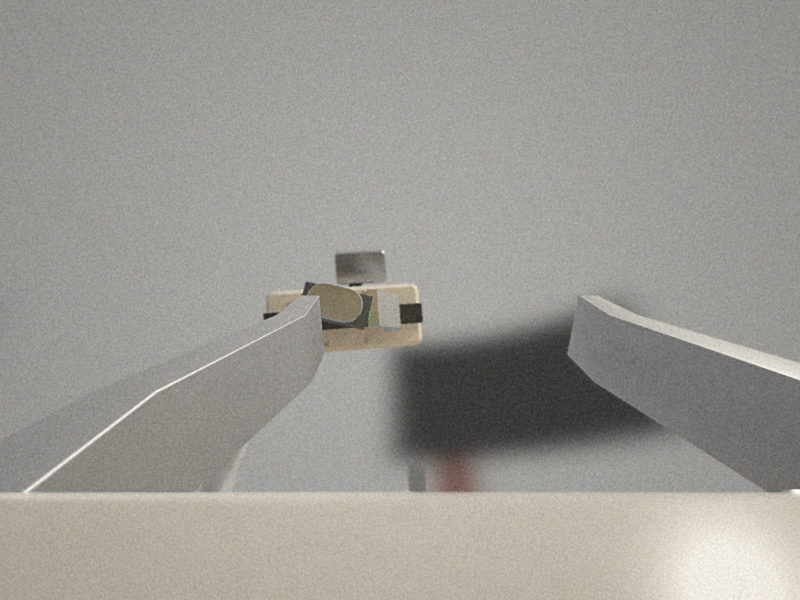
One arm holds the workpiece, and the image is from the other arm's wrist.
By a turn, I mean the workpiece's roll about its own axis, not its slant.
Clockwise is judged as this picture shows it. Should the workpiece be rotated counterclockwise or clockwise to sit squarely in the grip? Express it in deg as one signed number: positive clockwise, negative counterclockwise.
-17
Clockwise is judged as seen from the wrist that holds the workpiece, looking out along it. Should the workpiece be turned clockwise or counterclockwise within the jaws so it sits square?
Clockwise
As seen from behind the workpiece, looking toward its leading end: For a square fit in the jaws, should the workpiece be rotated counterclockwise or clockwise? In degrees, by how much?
17° clockwise
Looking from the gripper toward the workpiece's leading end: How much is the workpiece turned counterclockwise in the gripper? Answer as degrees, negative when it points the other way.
+17
